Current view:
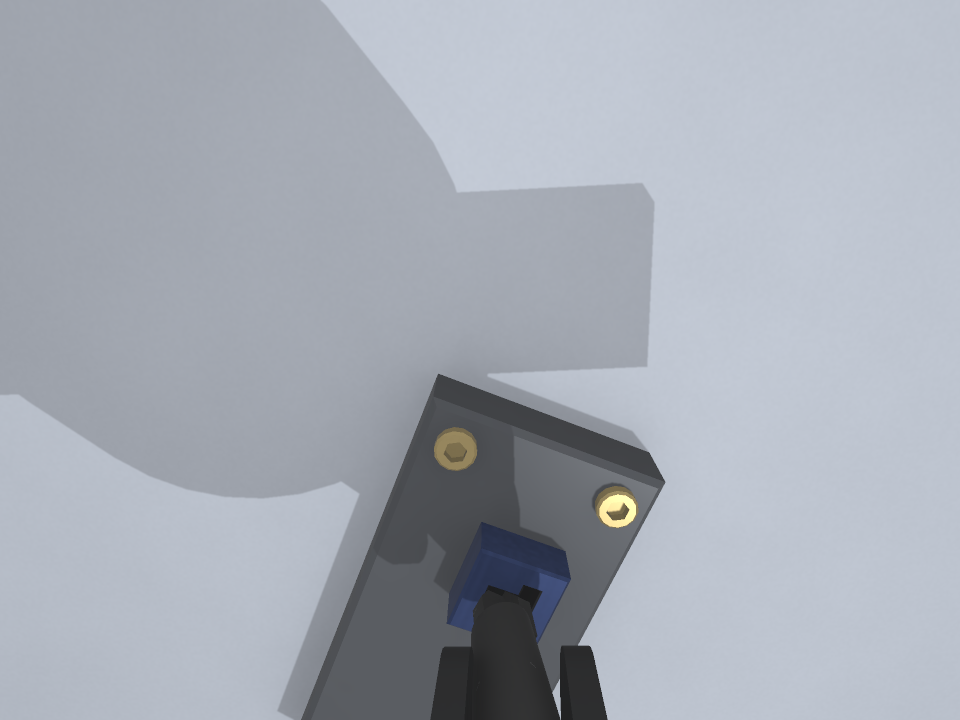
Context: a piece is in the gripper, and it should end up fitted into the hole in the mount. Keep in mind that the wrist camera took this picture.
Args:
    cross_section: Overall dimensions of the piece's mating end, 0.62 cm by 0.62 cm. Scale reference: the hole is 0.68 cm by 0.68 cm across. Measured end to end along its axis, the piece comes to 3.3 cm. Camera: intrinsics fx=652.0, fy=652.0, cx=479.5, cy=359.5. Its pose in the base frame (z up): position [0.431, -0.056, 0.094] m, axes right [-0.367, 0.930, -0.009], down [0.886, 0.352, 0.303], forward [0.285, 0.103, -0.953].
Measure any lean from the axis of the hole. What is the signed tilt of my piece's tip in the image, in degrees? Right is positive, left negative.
-4.4°
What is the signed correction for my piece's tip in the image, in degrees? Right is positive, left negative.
4.4°
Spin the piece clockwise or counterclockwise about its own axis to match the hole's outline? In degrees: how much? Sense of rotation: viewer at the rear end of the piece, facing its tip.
7.0° counterclockwise
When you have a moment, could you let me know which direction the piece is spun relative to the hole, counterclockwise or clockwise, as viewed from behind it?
Clockwise
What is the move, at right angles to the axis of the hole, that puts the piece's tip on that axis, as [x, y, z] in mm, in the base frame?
[0.5, 2.0, 0.0]
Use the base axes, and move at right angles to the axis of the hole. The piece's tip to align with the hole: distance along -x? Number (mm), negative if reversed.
-0.5
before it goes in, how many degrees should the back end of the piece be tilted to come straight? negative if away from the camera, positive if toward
-4.0°
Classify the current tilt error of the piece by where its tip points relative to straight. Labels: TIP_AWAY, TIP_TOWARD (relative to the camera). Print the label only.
TIP_AWAY
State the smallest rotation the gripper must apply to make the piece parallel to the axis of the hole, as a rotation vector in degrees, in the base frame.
[2, 5, 0]
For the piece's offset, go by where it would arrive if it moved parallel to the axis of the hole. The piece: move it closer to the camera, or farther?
Farther
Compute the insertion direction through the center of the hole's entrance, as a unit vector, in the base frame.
[0.00, 0.00, -1.00]
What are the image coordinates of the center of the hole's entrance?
x=508, y=603
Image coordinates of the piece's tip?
x=495, y=598
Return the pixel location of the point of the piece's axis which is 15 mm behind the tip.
x=507, y=674
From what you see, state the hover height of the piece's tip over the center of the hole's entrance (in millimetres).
0.3
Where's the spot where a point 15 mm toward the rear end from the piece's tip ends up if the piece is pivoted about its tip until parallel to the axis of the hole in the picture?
x=497, y=682
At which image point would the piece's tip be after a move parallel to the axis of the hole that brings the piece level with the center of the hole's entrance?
x=495, y=596
